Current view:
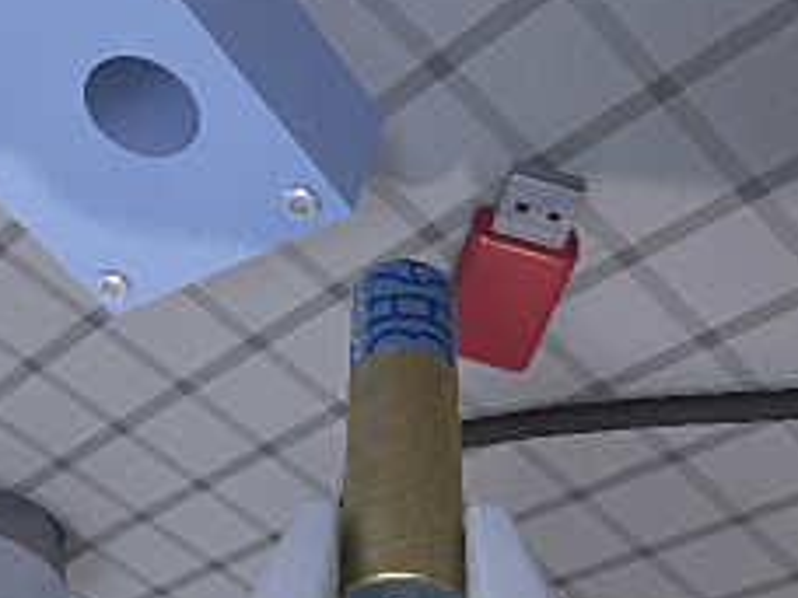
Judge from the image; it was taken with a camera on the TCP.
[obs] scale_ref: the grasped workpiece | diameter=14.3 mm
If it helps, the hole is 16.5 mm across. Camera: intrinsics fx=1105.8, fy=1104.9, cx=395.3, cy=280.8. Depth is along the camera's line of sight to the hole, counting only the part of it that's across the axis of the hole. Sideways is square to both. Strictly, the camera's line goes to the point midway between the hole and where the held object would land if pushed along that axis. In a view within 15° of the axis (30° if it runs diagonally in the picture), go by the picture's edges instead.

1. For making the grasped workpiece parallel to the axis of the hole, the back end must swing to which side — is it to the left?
yes
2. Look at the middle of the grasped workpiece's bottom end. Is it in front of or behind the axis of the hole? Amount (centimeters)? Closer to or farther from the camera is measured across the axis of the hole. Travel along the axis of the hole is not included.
0.78 cm behind
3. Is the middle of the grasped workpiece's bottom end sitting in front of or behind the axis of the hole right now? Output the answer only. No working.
behind
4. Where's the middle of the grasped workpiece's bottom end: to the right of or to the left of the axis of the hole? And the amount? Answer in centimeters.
4.32 cm right
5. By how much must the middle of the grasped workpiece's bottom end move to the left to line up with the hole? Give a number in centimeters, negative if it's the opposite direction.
4.32
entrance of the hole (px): (141, 108)
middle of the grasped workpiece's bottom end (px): (403, 294)
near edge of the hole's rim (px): (153, 61)
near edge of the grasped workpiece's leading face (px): (422, 259)
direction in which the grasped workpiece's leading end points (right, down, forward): [0.01, -0.69, 0.73]
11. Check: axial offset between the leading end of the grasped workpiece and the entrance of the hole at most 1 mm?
no
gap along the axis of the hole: 0.67 cm
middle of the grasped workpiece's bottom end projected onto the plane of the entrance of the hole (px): (411, 263)
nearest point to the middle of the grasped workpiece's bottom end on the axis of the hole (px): (124, 136)
